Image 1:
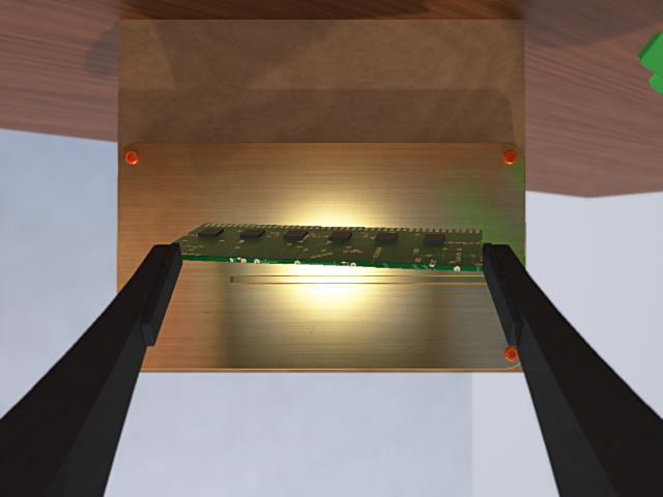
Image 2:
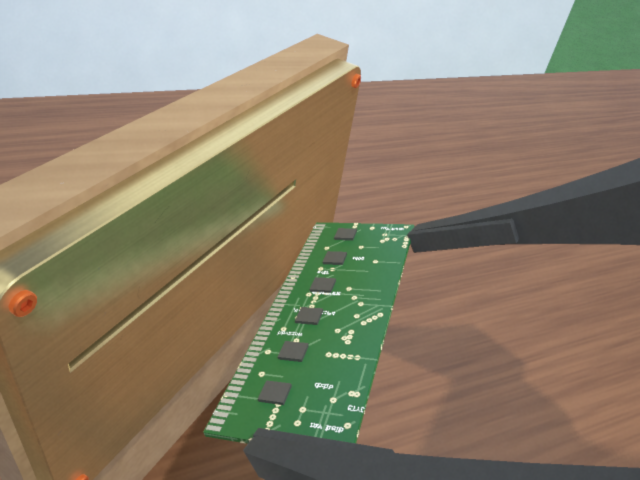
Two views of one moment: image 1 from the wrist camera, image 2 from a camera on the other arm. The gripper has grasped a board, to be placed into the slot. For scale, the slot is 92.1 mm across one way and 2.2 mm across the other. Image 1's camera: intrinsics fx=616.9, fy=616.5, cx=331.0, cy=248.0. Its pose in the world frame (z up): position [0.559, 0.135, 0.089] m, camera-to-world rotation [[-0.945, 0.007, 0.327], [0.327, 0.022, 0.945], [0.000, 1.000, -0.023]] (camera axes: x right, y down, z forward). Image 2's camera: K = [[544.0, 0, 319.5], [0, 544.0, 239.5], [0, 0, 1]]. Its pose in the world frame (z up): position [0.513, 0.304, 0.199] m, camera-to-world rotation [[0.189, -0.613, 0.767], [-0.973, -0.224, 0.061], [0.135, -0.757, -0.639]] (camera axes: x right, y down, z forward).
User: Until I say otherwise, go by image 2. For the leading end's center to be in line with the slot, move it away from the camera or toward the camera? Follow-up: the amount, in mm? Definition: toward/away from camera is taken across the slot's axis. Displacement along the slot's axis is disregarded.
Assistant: Toward, 18.8 mm

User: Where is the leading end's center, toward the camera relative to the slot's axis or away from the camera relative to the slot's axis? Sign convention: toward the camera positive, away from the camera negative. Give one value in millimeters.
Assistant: -18.8

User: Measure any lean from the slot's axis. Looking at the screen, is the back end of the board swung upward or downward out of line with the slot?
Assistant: upward

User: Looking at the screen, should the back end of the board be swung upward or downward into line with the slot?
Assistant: downward

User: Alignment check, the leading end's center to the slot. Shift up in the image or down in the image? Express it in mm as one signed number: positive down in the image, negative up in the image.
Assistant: -3.9
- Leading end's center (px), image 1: [336, 228]
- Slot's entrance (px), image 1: [361, 279]
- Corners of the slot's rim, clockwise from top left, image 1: [235, 276], [488, 276], [488, 282], [235, 282]
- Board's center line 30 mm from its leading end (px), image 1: [312, 256]
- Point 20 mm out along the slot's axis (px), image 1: [364, 281]
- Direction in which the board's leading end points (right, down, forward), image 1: [0.23, -0.29, 0.93]
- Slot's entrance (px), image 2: [207, 255]
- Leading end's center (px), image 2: [272, 306]
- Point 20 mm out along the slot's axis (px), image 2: [266, 287]
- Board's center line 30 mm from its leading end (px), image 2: [370, 313]
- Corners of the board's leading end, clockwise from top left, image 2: [314, 225], [314, 229], [208, 428], [206, 424]
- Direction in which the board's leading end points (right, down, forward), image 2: [-0.95, -0.03, 0.32]
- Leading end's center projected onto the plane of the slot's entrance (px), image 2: [225, 280]
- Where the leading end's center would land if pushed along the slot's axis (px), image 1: [336, 231]

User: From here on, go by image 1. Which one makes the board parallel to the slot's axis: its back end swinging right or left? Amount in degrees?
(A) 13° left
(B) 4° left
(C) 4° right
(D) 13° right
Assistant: D

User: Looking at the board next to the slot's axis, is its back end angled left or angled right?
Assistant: Left
